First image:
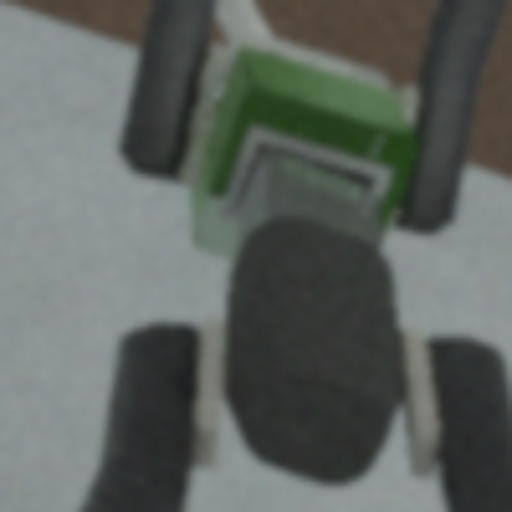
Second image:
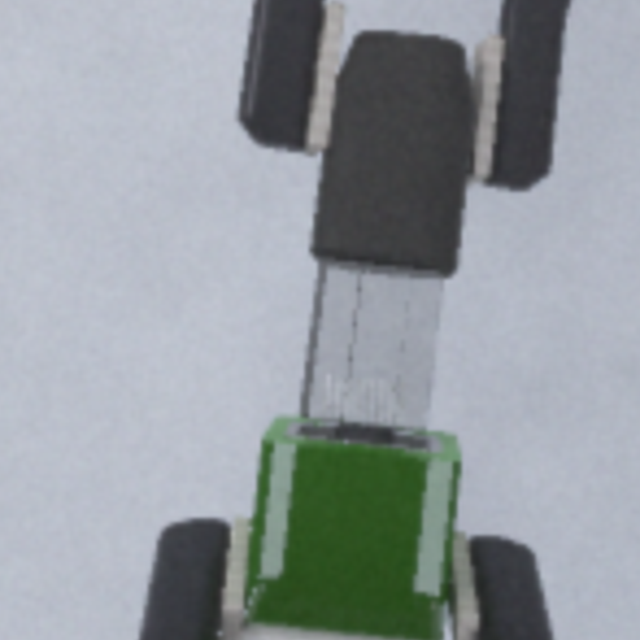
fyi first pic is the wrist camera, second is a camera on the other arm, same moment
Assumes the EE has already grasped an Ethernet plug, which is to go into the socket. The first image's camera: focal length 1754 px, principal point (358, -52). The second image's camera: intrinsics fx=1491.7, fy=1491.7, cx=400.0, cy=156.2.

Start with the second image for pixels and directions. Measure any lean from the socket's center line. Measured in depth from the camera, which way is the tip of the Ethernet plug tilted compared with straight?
Toward the camera
